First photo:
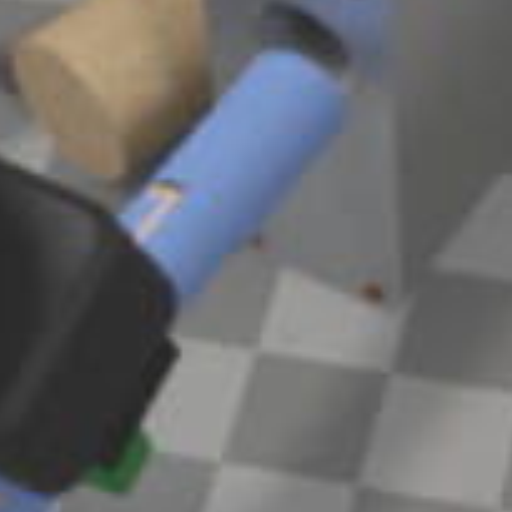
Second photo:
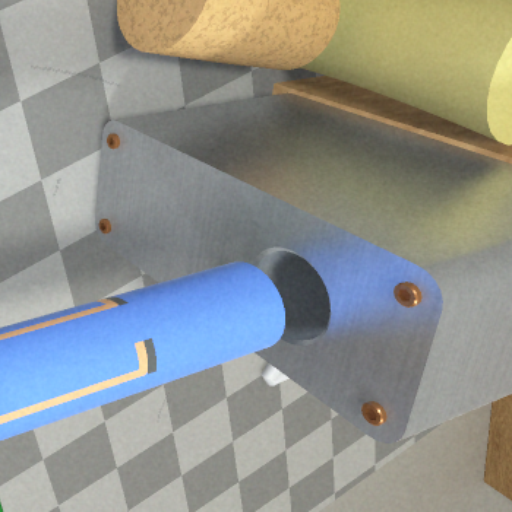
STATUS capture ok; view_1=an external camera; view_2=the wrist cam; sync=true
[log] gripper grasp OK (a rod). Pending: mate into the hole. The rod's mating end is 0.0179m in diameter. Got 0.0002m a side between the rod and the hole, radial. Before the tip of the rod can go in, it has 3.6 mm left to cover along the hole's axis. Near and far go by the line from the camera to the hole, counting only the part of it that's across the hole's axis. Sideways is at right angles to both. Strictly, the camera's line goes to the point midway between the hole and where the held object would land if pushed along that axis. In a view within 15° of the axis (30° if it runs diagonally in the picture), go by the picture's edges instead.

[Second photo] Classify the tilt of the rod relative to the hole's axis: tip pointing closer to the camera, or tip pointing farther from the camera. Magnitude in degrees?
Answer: 1° farther

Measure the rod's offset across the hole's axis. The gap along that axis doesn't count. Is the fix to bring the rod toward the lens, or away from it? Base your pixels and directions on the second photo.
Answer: Toward the lens, 5 mm.

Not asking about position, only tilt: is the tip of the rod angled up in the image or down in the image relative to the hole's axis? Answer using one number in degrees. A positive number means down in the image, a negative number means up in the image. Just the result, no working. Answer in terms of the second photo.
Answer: -1
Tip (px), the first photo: [306, 85]
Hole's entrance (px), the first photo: [301, 48]
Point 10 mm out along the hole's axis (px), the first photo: [268, 88]
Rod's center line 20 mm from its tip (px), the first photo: [239, 165]
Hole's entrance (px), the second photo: [287, 296]
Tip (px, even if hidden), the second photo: [255, 302]
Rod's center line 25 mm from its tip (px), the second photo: [159, 332]
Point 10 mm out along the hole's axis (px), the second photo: [249, 307]
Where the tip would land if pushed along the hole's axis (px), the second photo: [268, 298]
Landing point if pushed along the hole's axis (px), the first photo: [318, 70]
